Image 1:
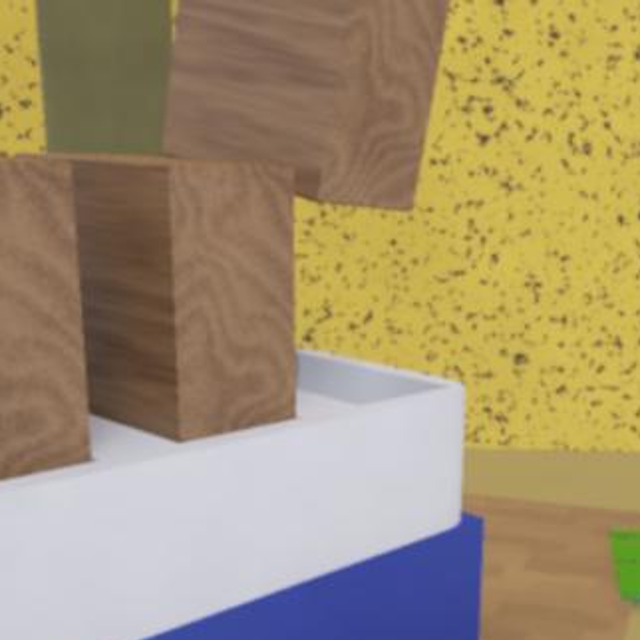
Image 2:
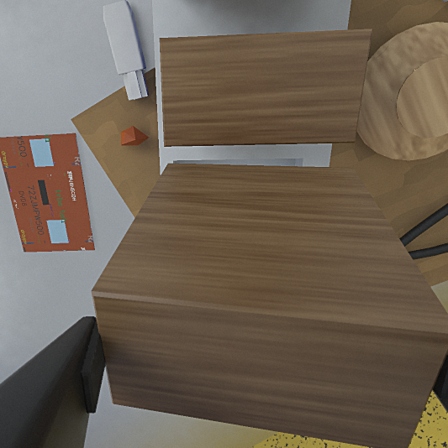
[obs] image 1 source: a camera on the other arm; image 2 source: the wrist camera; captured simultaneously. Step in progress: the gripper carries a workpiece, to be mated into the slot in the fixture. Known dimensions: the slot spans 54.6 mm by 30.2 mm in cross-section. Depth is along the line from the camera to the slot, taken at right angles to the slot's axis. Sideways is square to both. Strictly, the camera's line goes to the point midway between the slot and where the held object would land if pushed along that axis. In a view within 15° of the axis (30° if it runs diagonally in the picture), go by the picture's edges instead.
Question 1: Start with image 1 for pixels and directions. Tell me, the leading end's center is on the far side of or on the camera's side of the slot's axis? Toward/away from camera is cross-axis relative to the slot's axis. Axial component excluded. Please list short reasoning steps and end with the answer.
Image 1: leading end at [285, 183], slot at [326, 376]
Image 2: leading end at [253, 207], slot at [236, 192]
Let g be the gap along the axis, d the offset away from image 1's camera, and s the offset to the right in image 1
s ≈ -9.2 mm
In image 1 it looks 43.0 mm out along the axis: 0.98 g + 0.21 d = 43.0
In image 2 it looks 5.9 mm out along the axis: 0.36 g + 0.79 d + 0.49 s = 5.9
Solving: g = 45.5 mm, d = -7.6 mm
=> camera's side

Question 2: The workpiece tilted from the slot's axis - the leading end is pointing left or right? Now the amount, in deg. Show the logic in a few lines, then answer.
Leading end at [285, 183]
30 mm back along its center line: [305, 41]
If it were straight, that would be at [283, 39]
The difference has a component of 22.1 px right
At about 4.72 px/mm, that's 22.1 / 4.72 = 4.7 mm
Its rear end leans asin(4.7 / 30) = 9° that way, so its leading end points left
=> left, 9 deg

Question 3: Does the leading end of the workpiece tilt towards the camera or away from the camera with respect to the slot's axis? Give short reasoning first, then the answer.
If it were straight, the workpiece would be seen about 88° from end-on
It's seen about 85° from end-on
Its rear end leans 88 - 85 = 3° towards the camera, so its leading end points away from the camera
=> away
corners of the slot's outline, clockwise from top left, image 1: [206, 366], [299, 352], [451, 386], [360, 405]
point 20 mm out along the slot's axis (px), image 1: [326, 294]
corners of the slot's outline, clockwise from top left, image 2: [172, 160], [303, 158], [296, 223], [175, 224]
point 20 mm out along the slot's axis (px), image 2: [241, 210]
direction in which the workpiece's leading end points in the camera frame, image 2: [0.20, -0.45, 0.87]
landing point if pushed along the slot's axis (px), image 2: [238, 166]
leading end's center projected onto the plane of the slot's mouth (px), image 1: [287, 382]
